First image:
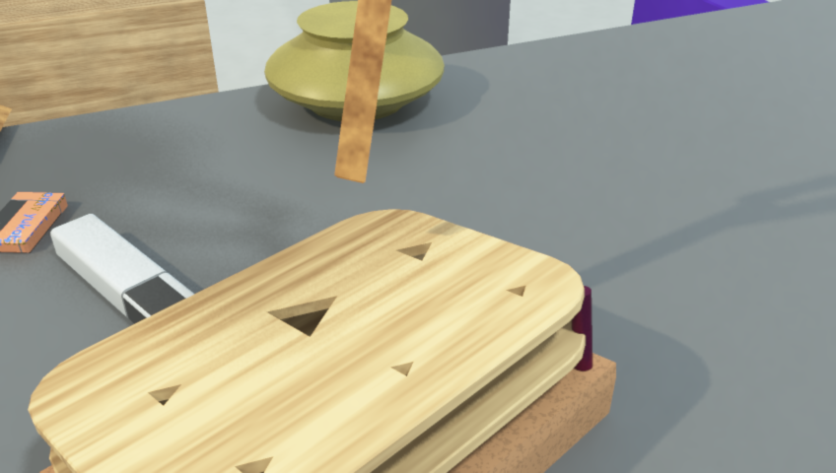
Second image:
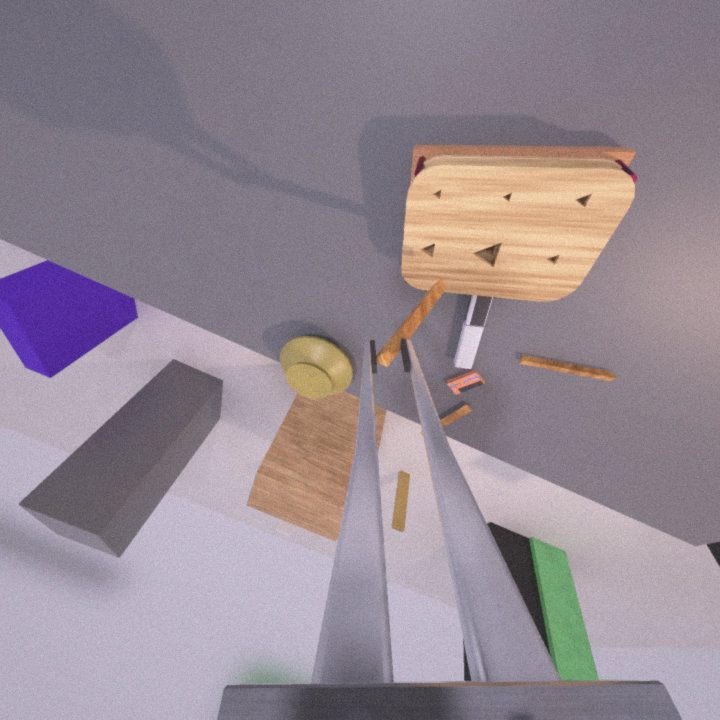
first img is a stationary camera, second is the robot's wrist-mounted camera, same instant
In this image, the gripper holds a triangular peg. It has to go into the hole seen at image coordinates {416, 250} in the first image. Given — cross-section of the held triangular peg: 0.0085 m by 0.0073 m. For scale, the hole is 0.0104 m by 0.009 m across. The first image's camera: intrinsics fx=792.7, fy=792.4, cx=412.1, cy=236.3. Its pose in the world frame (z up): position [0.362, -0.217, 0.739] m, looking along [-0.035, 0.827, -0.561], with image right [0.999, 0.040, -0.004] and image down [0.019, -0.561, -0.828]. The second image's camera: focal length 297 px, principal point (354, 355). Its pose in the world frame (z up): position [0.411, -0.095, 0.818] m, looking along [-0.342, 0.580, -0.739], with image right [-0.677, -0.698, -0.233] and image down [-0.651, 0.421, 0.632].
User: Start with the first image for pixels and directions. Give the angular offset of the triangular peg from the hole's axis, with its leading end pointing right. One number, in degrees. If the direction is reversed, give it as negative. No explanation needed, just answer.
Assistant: -17
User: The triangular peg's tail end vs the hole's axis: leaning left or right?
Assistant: right
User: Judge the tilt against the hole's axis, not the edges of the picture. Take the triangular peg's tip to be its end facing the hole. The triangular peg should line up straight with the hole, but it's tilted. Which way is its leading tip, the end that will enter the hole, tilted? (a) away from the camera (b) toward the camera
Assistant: b
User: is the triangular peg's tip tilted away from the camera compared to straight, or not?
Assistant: no
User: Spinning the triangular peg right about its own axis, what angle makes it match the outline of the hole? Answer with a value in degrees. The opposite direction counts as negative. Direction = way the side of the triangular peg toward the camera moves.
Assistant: -27
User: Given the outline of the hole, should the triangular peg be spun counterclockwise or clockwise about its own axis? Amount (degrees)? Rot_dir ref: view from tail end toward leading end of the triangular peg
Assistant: clockwise, 27 deg
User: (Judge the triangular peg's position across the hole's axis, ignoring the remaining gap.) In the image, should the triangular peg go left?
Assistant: No
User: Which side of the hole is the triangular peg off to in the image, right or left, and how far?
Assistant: Left, 13.5 mm
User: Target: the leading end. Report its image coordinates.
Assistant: (353, 179)
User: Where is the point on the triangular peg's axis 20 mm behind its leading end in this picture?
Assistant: (364, 100)
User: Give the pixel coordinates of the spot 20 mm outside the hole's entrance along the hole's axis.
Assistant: (407, 182)
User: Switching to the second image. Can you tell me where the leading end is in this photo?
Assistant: (440, 283)
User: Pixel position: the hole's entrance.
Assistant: (429, 250)
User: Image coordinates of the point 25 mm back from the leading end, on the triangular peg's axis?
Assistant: (424, 304)
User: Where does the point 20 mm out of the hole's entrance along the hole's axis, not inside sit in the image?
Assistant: (427, 267)
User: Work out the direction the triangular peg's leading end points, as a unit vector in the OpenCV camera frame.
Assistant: [0.55, -0.63, 0.54]
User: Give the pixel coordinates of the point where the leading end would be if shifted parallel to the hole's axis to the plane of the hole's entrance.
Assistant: (442, 263)
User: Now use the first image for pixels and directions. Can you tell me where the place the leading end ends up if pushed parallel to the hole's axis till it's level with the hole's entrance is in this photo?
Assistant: (366, 256)
